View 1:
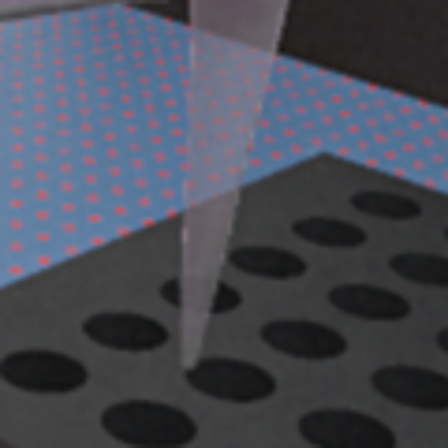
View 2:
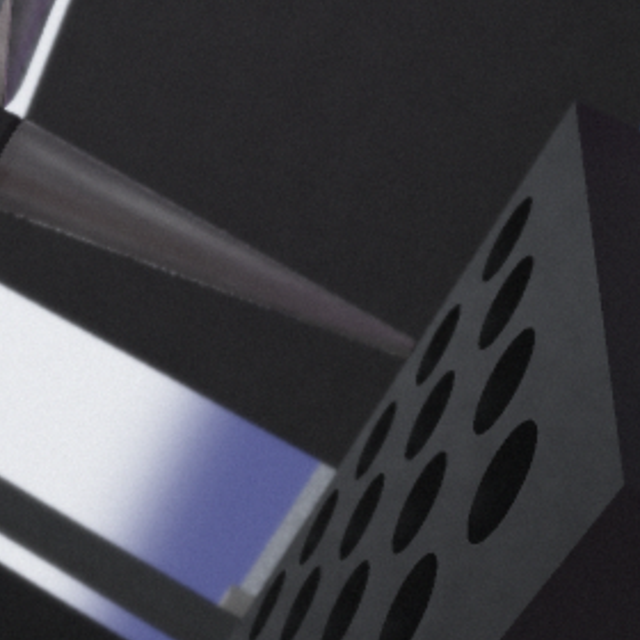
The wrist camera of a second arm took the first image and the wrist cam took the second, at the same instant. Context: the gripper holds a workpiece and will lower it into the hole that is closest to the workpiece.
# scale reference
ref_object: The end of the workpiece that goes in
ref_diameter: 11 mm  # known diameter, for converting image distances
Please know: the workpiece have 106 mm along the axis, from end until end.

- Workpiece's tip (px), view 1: (187, 364)
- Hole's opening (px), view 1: (148, 424)
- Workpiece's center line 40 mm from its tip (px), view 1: (230, 61)
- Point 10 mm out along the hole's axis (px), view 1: (156, 356)
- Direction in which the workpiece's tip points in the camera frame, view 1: [-0.07, 0.94, 0.35]
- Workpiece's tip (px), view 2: (410, 349)
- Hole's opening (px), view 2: (503, 380)
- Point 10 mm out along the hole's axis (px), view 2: (412, 333)
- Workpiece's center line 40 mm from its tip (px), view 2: (76, 194)
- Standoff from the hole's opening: 8.8 mm
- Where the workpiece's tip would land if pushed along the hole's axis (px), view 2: (488, 390)
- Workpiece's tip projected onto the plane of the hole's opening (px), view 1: (179, 424)
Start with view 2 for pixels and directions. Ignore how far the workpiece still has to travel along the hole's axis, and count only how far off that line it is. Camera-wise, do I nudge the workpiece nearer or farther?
nearer
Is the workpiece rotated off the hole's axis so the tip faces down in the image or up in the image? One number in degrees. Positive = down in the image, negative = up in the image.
-3
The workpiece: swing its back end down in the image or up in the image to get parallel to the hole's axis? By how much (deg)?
Up, 3°
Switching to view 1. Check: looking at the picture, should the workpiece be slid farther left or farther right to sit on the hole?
Farther left
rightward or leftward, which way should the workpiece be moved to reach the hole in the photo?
leftward
